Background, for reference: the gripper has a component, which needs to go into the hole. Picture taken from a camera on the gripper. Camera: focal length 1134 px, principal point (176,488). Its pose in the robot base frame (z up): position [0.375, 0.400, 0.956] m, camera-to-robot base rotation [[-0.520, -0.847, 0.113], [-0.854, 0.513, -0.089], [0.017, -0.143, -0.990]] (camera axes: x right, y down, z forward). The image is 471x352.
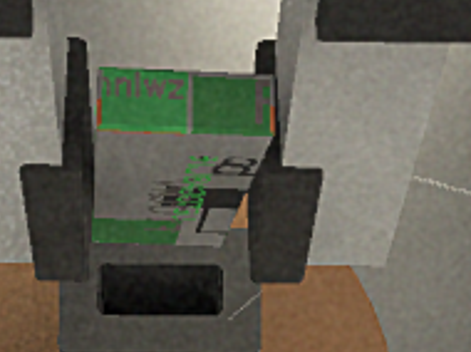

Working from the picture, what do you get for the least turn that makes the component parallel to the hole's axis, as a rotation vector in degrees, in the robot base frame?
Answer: [-1, 6, 0]
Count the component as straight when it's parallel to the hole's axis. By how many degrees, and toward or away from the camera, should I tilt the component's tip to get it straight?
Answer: 5 degrees, toward the camera.
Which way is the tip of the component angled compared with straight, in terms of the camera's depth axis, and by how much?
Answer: Away from the camera, 5°
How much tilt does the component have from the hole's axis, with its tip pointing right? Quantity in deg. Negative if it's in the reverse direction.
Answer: -4
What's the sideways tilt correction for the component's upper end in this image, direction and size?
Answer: Left, 4°
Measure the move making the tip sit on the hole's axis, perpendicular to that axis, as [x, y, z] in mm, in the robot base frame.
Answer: [-1.1, 0.1, 0.0]
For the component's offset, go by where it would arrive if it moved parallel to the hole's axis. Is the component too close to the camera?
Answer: No.
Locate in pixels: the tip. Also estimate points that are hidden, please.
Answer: (156,221)
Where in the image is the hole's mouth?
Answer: (160,289)
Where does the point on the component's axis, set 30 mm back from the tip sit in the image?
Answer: (178,135)
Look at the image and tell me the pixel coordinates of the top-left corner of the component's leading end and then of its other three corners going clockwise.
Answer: (94,199), (218,203), (218,244), (94,240)
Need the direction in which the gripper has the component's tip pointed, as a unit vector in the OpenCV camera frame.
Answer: [-0.09, 0.06, 0.99]
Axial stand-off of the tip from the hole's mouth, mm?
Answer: 24.2 mm
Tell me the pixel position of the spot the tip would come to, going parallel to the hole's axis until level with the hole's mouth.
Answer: (156,283)
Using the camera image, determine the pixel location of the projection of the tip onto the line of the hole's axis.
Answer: (160,229)
